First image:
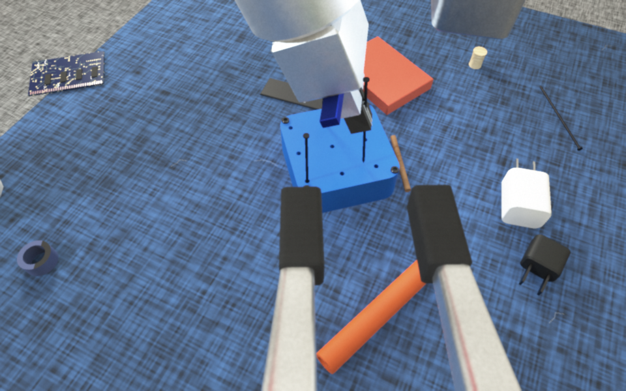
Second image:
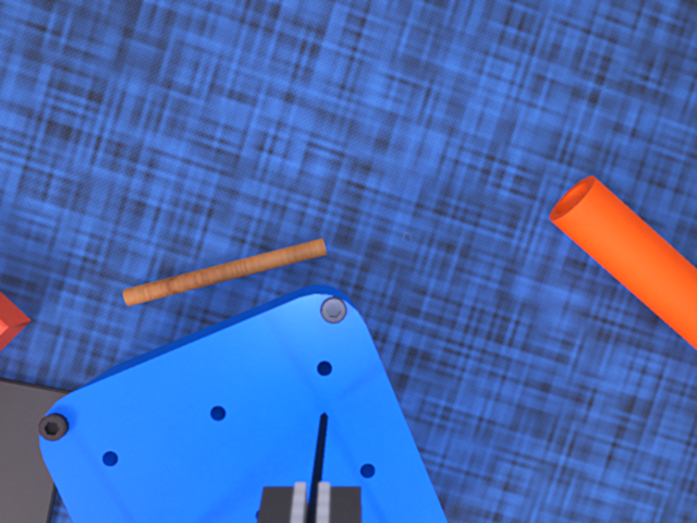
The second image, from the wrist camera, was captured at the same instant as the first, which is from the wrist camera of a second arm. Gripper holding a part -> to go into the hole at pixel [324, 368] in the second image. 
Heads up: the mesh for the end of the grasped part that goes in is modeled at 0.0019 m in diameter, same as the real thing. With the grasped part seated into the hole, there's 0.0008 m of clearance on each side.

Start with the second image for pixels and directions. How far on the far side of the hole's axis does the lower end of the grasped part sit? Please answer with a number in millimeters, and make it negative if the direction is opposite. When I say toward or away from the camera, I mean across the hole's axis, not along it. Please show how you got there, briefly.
The second image: tip at x=324, y=412, hole at x=324, y=368
The first image: tip at x=363, y=162, hole at x=376, y=166
Let g be the gap along the axis, d the offset away from the second image's camera, and s the offset to the right in the second image
s ≈ -0.5 mm
In the second image it looks 9.8 mm out along the axis: 0.22 g + 0.97 d + 0.01 s = 9.8
In the first image it looks 0.7 mm out along the axis: 0.61 g - 0.11 d - 0.79 s = 0.7
Solving: g = 2.2 mm, d = 9.6 mm
Answer: +9.6
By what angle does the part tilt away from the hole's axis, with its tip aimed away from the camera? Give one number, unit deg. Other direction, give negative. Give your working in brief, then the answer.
If it were straight, the part would be seen about 17° from end-on
It's seen about 22° from end-on
Its back end leans 22 - 17 = 5° farther from the camera, so its tip points closer to the camera
Answer: -5
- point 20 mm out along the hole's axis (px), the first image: x=379, y=149
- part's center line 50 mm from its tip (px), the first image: x=365, y=112
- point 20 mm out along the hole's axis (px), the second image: x=325, y=391
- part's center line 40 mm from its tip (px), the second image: x=313, y=509
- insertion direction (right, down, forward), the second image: [-0.06, -0.06, 1.00]
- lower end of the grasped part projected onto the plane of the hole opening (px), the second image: x=324, y=409
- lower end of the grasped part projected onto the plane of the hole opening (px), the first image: x=363, y=164
